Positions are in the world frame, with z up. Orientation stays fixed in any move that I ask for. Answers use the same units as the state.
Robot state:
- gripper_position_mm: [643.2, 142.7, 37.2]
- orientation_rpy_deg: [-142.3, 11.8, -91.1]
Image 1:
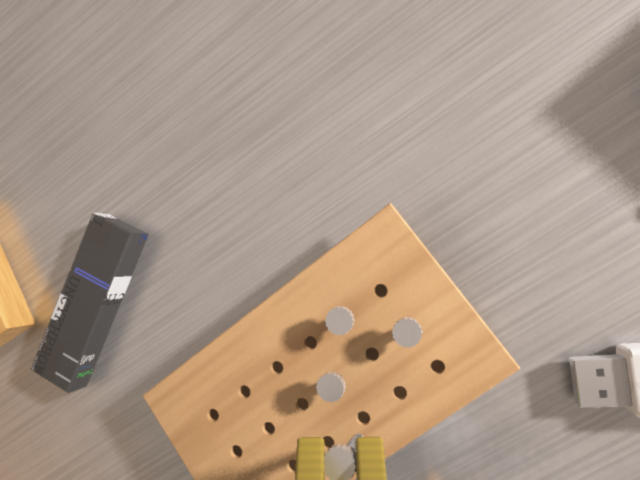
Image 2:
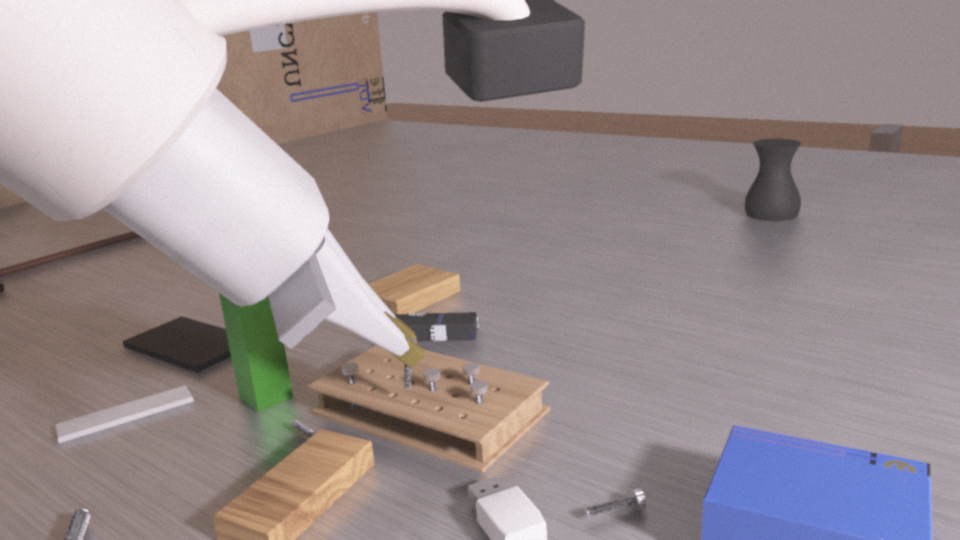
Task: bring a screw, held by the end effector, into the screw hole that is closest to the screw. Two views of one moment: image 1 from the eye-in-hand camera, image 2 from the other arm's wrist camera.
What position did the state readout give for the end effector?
[643.2, 142.7, 37.2]
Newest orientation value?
[-142.3, 11.8, -91.1]
